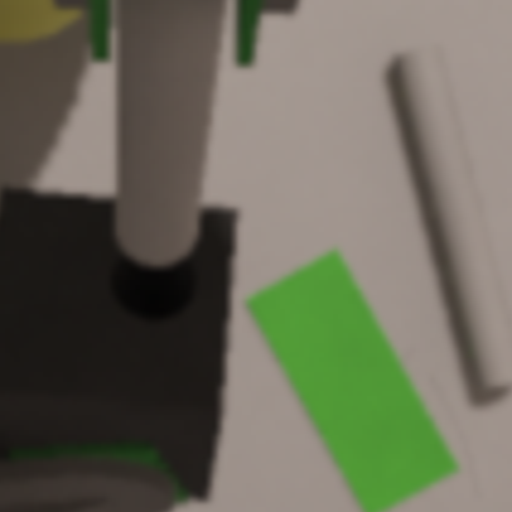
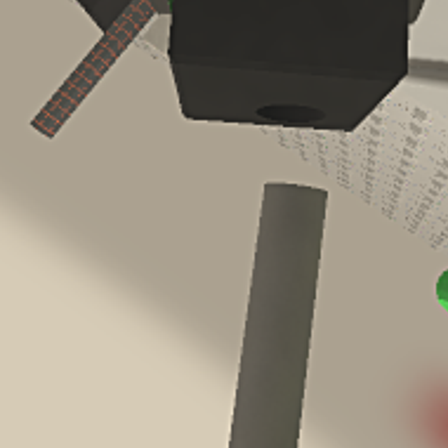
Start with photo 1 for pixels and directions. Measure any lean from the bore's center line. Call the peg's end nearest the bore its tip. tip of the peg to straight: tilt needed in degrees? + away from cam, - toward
-4.2°
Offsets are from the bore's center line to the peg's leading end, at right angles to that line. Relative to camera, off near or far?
Far
